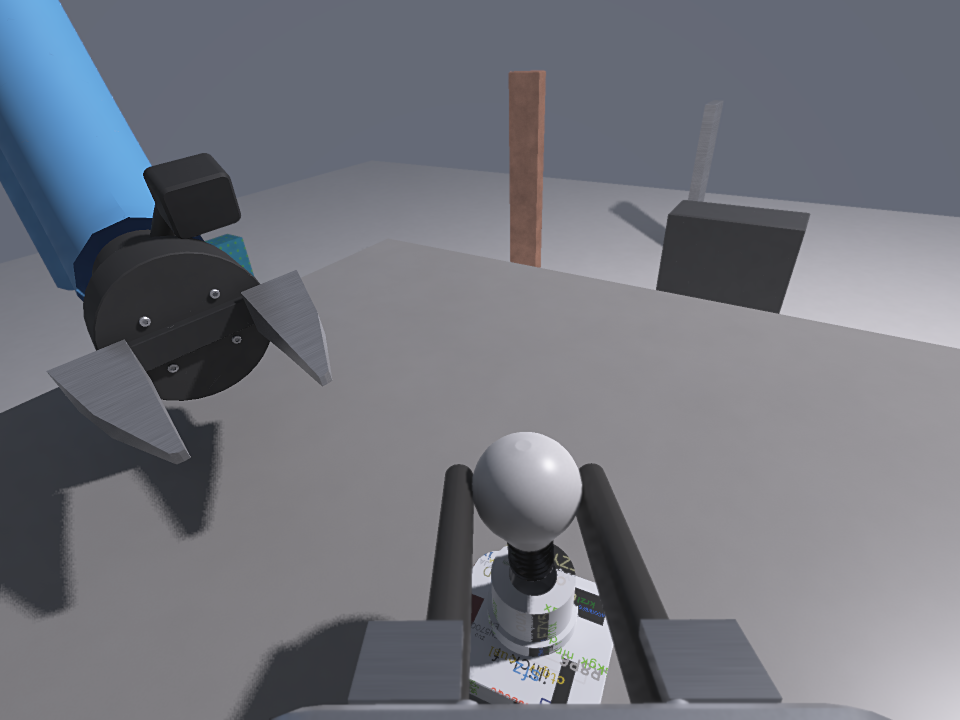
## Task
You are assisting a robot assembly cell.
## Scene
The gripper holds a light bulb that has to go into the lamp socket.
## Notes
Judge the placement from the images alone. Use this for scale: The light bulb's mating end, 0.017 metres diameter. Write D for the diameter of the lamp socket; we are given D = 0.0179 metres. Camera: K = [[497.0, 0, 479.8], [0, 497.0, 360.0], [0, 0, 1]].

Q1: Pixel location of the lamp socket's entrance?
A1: (532, 573)
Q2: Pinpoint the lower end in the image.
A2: (531, 562)
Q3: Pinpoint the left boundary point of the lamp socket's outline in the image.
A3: (508, 571)
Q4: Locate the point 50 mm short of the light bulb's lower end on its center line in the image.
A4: (524, 460)
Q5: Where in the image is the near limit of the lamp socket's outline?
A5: (532, 595)
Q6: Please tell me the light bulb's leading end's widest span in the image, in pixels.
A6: 42 px
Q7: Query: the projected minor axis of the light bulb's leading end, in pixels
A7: 36 px
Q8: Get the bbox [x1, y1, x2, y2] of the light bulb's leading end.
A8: [510, 545, 552, 581]
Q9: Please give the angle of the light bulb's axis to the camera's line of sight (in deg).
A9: 37°
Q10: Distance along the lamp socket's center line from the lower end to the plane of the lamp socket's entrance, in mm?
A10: 4.1 mm
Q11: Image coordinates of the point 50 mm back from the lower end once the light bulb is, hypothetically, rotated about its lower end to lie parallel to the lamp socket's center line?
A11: (533, 463)
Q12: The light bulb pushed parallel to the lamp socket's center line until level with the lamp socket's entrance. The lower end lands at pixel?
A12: (531, 569)
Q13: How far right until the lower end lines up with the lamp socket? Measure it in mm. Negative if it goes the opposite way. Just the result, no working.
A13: +0.6
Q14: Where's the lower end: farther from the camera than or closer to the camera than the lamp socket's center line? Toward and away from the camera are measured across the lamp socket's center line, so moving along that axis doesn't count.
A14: farther
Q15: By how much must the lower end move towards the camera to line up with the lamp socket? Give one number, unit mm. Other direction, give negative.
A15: +1.6
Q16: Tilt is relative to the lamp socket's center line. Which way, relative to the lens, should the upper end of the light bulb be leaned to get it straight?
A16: Toward the lens
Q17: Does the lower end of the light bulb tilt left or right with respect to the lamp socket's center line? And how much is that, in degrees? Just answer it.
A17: right, 3°
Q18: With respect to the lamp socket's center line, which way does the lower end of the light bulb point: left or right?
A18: right
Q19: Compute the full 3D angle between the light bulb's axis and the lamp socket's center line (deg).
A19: 4°
